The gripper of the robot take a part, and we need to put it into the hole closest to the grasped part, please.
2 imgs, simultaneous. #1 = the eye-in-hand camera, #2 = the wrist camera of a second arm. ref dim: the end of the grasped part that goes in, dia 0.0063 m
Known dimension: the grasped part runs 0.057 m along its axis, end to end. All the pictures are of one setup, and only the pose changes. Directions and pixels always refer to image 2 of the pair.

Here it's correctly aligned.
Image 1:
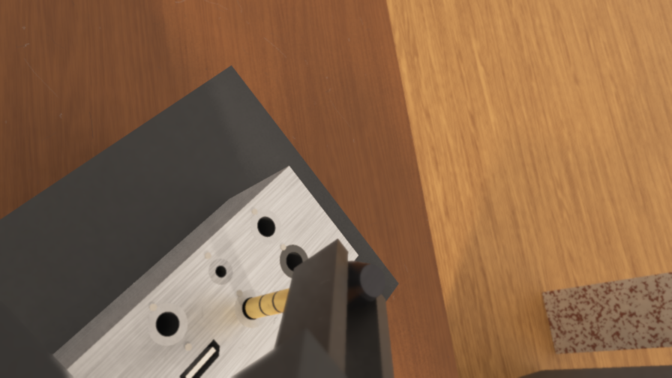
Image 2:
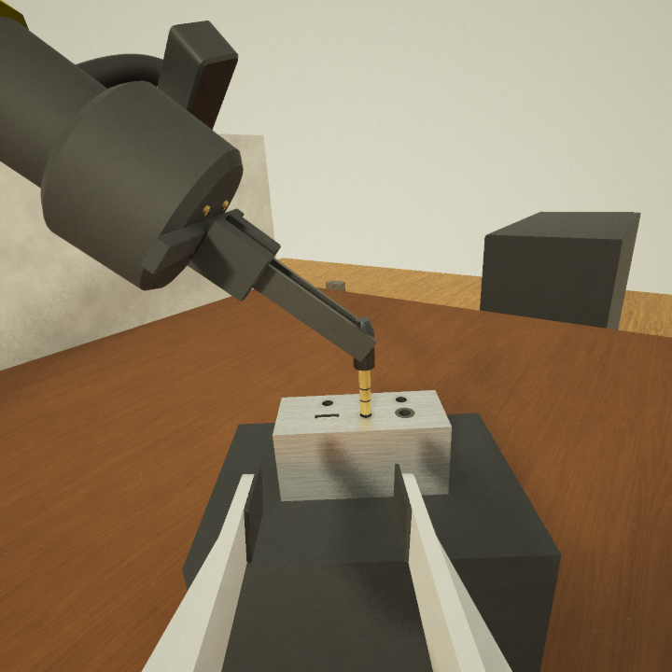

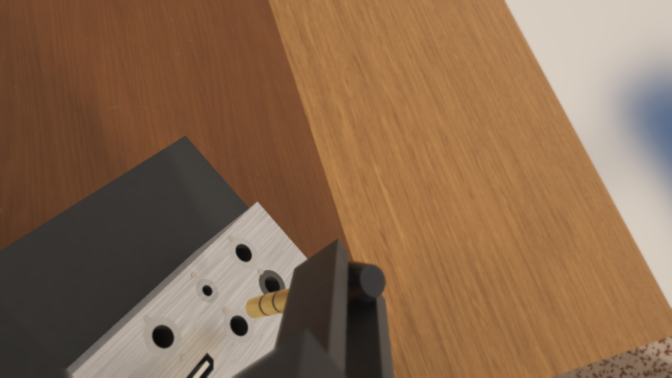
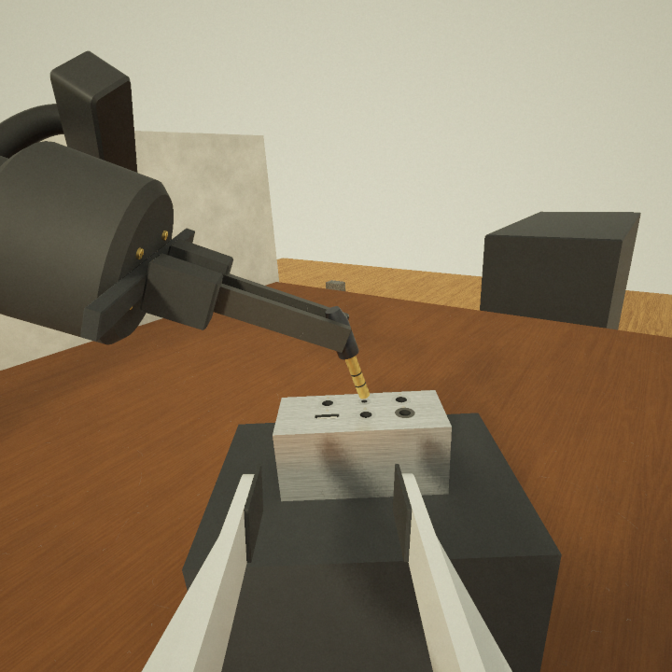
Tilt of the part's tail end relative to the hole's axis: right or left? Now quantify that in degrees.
15° left

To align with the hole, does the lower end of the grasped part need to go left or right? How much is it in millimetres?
0.2 mm right

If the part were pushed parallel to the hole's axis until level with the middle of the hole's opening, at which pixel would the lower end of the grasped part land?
[365, 412]

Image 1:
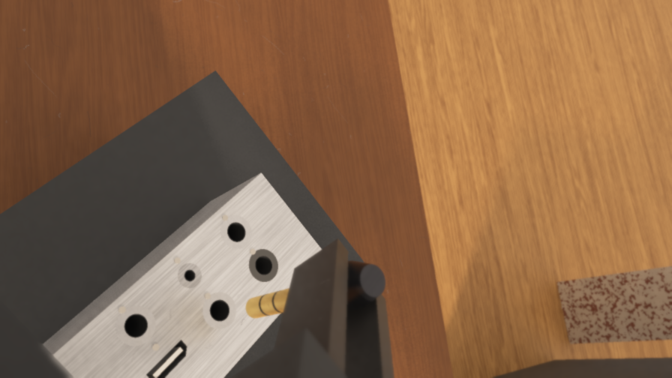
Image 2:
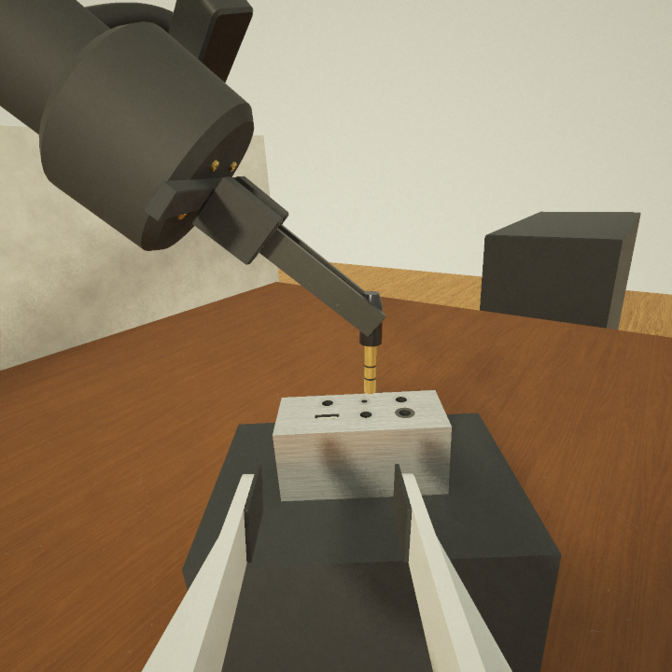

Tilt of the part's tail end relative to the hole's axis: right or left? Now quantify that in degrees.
2° right

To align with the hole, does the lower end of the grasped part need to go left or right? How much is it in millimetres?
2.6 mm left

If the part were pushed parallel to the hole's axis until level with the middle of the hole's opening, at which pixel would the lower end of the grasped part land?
[370, 417]

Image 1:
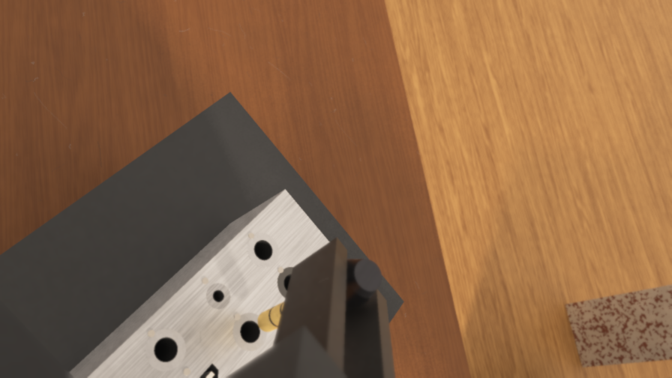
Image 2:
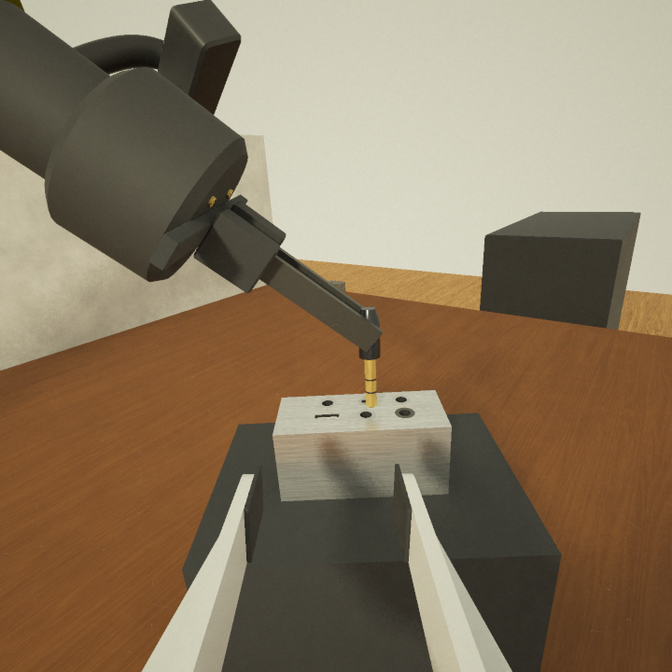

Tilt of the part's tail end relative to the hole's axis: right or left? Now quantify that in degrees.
0°

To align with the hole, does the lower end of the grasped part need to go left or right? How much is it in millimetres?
3.4 mm left

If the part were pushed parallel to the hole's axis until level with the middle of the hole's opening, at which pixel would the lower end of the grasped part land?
[371, 414]

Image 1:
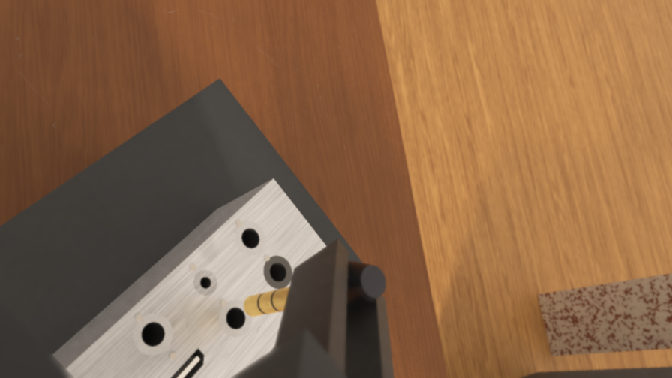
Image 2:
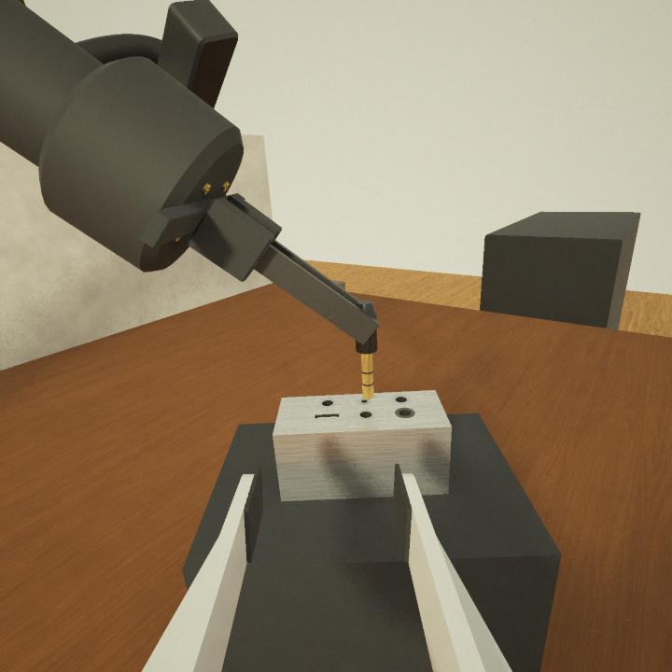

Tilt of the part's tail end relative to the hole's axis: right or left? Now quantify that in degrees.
0°

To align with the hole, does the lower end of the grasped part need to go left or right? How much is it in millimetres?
1.7 mm left

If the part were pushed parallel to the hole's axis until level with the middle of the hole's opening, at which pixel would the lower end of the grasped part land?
[368, 412]

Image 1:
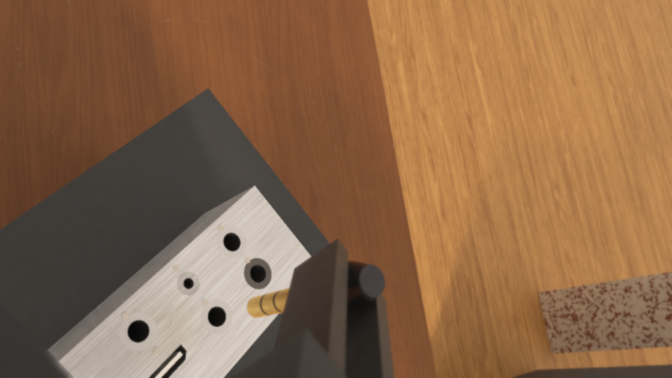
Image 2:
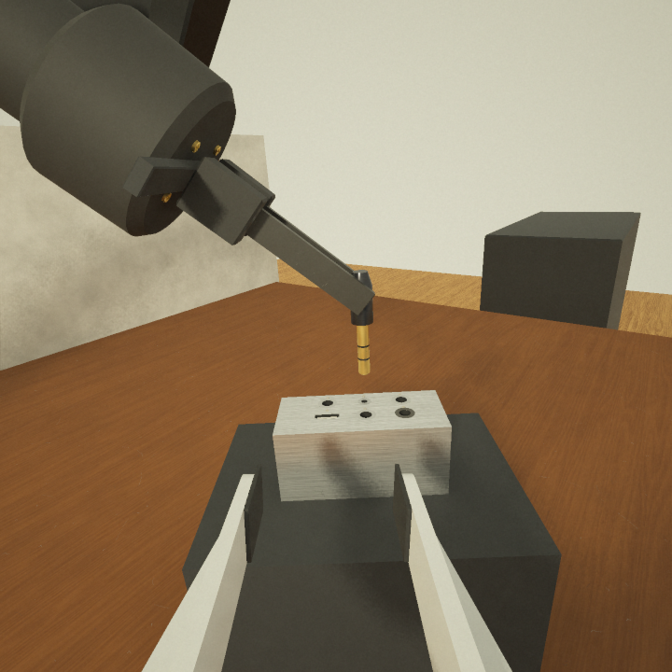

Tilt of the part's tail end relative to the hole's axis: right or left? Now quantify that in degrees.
0°

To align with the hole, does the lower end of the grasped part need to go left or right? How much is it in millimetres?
0.0 mm

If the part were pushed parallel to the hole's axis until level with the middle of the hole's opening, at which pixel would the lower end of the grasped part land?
[365, 414]
